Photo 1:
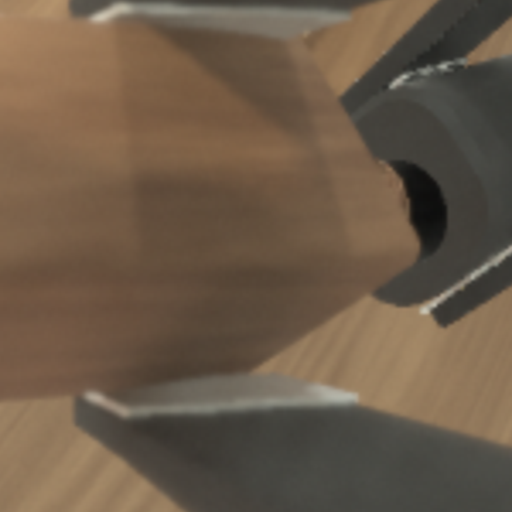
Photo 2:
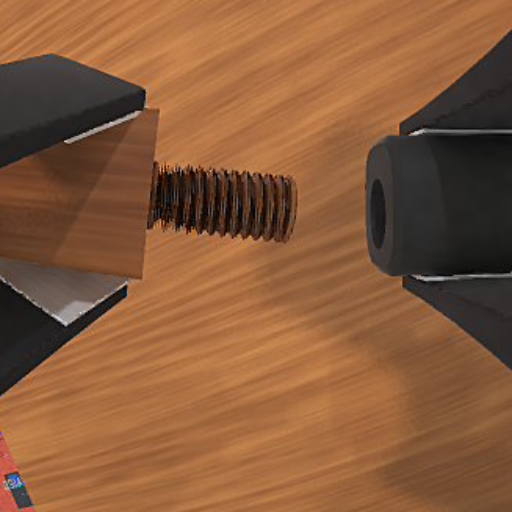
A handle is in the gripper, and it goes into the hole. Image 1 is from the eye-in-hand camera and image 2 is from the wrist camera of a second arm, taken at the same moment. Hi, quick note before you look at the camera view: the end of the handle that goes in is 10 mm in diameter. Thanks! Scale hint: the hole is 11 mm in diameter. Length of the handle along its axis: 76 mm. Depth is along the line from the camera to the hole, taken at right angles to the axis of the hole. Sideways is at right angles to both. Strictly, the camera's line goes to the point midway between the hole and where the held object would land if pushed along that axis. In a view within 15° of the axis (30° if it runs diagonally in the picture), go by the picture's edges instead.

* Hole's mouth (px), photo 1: [401, 212]
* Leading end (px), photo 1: [363, 208]
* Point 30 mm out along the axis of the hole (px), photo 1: [244, 282]
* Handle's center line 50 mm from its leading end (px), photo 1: [28, 213]
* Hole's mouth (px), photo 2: [377, 214]
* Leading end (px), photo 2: [288, 209]
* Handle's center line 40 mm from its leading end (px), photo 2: [6, 180]
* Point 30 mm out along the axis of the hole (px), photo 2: [179, 217]
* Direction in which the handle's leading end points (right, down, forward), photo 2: [0.98, 0.10, 0.16]
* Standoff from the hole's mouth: 13.9 mm
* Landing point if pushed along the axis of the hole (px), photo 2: [384, 207]
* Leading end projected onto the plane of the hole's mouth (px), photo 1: [426, 181]
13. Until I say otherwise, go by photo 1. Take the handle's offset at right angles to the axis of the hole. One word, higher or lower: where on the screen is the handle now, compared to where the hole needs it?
higher
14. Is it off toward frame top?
Yes
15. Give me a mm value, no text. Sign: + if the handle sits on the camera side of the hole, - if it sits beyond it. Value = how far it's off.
4.3
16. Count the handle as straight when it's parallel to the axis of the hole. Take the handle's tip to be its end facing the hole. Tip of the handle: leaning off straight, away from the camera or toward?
Away
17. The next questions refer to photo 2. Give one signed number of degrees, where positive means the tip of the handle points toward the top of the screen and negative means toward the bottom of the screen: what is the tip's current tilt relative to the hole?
-7
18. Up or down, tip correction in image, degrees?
Up 7°
